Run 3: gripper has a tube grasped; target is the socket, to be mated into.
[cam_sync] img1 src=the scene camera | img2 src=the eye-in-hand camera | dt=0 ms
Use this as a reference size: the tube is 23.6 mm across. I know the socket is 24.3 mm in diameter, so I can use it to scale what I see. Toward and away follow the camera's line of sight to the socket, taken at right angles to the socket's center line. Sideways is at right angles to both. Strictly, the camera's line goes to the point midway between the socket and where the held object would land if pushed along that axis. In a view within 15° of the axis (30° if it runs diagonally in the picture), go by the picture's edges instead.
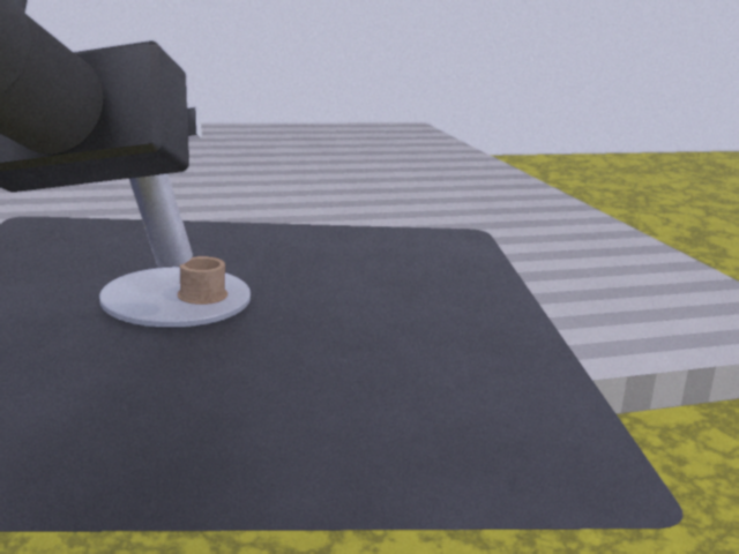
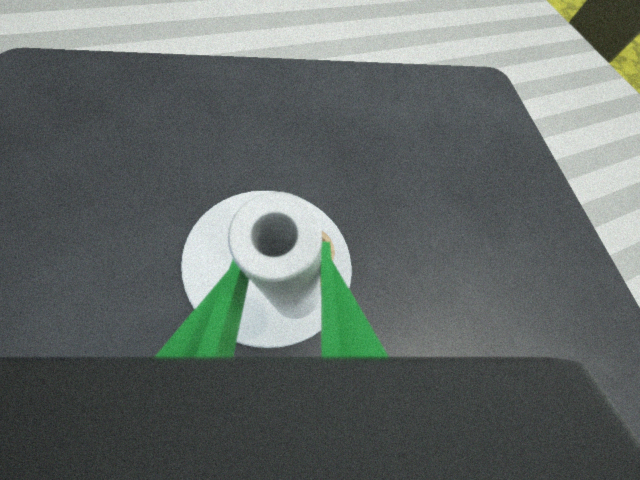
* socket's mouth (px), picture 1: (202, 264)
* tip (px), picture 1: (174, 258)
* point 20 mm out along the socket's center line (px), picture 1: (201, 236)
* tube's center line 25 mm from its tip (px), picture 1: (163, 224)
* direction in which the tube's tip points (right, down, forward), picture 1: [0.16, 0.86, 0.49]
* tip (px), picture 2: (295, 294)
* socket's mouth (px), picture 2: (308, 249)
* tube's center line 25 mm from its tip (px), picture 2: (292, 285)
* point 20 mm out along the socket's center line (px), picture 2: (315, 232)
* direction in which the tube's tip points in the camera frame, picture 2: [0.00, 0.30, 0.95]
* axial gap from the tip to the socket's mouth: 14.0 mm
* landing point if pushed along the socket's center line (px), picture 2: (291, 303)
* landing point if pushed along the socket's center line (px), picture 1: (174, 278)
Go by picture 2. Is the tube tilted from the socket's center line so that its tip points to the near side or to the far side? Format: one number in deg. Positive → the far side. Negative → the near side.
14
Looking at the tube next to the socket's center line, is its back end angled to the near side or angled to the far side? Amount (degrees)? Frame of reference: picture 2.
near side, 14°
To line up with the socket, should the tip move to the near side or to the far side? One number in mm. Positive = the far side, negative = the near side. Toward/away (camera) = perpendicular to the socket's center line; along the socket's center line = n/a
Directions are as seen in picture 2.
33.2
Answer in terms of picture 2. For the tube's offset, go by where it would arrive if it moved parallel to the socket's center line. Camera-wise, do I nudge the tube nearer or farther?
farther
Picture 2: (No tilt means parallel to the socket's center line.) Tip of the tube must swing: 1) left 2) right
1
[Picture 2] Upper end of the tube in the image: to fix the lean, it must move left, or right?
right
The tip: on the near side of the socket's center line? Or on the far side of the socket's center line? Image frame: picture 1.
near side
